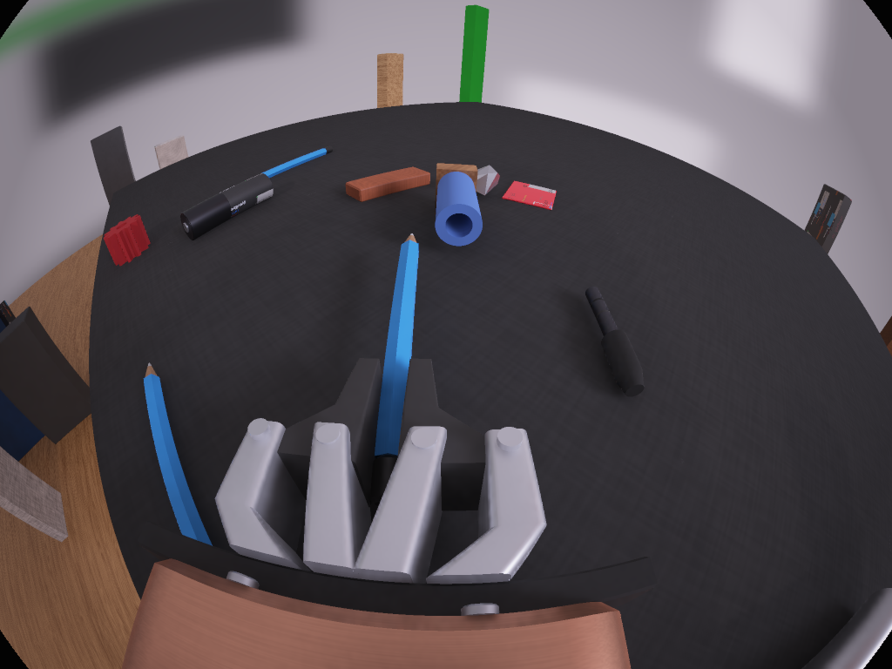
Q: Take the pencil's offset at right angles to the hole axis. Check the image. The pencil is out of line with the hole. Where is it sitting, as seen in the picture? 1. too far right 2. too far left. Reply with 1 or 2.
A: 2
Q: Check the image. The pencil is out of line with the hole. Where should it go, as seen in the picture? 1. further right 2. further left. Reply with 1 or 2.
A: 1
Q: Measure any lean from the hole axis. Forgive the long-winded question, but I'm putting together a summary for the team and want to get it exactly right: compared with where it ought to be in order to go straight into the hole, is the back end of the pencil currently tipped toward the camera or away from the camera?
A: Away
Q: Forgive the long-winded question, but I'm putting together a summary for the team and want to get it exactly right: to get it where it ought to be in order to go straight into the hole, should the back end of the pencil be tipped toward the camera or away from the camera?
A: Toward
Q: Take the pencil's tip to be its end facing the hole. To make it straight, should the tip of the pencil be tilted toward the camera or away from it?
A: The tip should be tilted 2° away from the camera.
